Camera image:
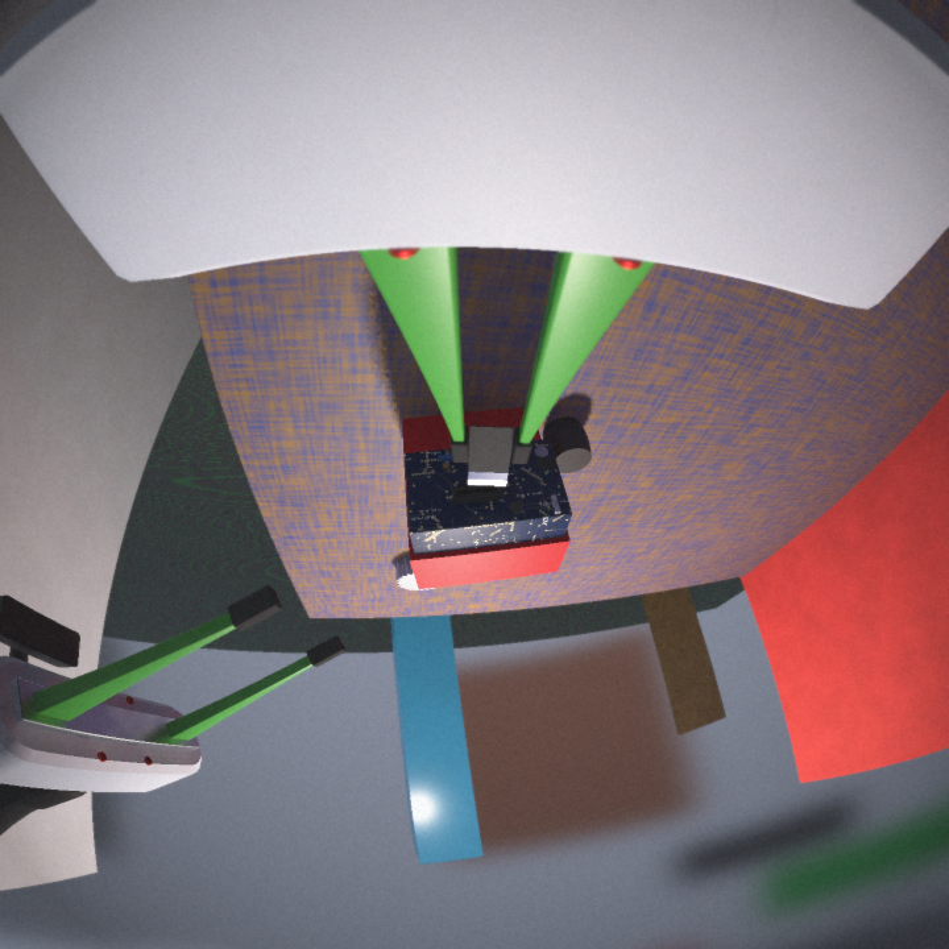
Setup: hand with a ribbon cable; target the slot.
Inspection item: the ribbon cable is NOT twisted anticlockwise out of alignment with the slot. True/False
True

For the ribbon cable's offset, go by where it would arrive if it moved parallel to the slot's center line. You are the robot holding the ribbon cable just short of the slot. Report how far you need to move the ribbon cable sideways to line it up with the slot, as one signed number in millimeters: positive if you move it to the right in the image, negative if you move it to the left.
-4.5 mm

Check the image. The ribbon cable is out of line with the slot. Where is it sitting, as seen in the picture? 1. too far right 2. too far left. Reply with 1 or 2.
1

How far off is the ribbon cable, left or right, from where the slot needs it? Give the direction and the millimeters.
4.5 mm right

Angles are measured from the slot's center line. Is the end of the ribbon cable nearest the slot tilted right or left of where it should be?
left

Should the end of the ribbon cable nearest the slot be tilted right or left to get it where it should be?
right

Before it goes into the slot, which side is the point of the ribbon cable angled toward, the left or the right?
It's angled toward the left.

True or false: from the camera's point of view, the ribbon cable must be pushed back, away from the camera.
True
